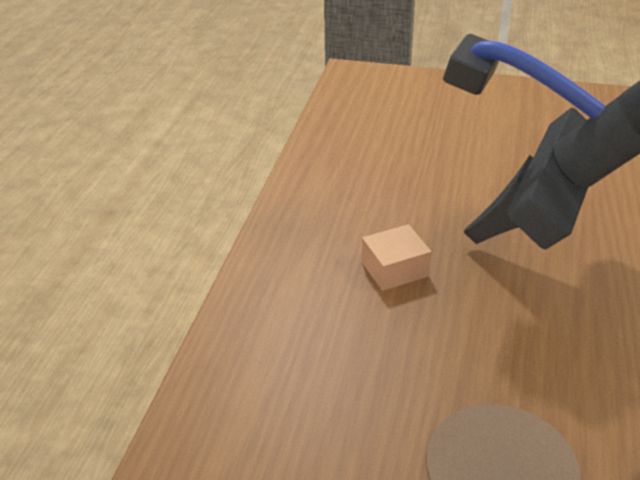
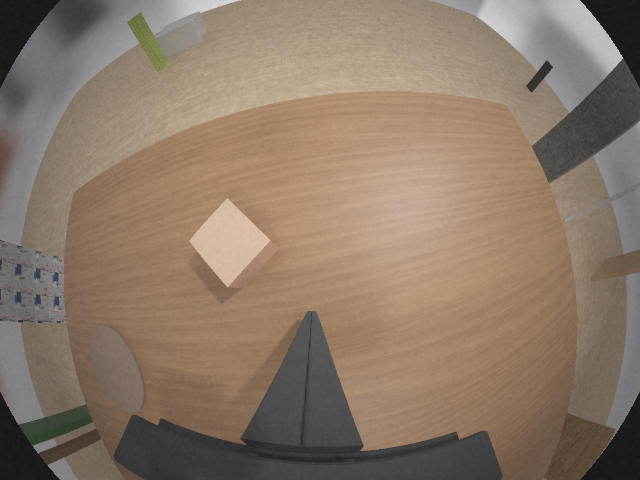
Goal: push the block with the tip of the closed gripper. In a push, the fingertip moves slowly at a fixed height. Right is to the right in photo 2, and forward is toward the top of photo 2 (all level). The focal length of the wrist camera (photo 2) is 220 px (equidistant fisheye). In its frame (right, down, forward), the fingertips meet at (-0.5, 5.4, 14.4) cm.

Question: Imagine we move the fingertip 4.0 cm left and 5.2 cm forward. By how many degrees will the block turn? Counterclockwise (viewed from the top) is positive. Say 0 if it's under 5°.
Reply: 21
